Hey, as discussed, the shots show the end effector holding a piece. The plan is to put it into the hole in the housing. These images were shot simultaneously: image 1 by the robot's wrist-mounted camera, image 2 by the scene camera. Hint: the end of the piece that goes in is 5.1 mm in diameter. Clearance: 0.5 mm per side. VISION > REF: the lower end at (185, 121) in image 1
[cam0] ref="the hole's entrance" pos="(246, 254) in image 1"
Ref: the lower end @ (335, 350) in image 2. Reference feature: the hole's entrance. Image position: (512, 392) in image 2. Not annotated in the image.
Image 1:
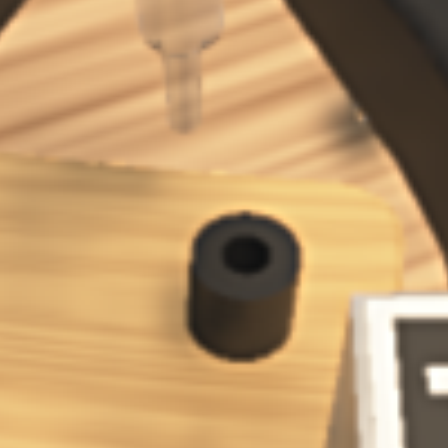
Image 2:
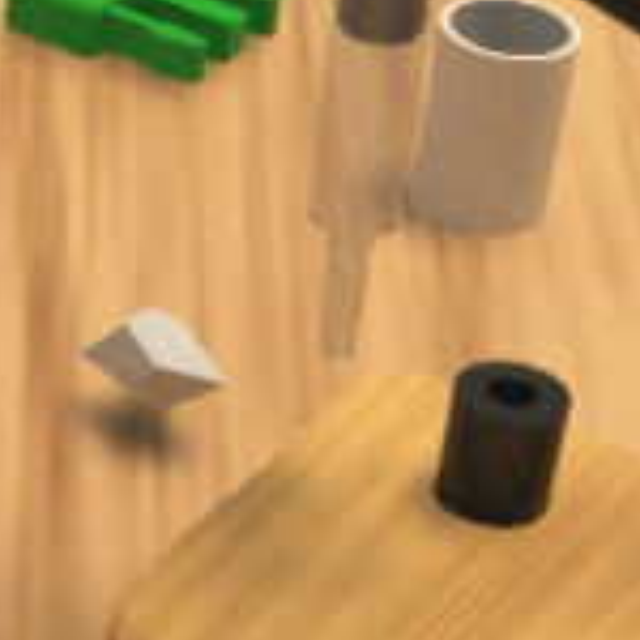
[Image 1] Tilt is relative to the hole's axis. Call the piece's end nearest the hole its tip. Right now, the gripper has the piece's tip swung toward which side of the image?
Right
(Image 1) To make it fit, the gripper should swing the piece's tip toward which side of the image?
Left
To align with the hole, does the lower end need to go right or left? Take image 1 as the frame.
right
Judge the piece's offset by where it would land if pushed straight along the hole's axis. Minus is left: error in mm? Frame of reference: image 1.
-8.6 mm
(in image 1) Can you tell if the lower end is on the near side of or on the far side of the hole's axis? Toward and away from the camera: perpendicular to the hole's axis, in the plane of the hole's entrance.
far side
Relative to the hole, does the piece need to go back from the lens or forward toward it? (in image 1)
Forward toward the lens, 18.4 mm.
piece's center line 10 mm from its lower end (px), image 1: (182, 68)
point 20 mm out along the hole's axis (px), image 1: (256, 148)
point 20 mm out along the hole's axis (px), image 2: (545, 233)
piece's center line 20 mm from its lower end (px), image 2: (356, 194)
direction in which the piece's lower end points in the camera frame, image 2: [-0.05, 0.71, 0.71]
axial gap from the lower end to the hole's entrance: 2.6 mm
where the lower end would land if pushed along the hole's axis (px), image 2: (332, 370)
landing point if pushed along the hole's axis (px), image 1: (184, 135)
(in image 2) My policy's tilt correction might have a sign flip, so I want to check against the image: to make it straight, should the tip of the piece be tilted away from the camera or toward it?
The tip should be tilted toward the camera.
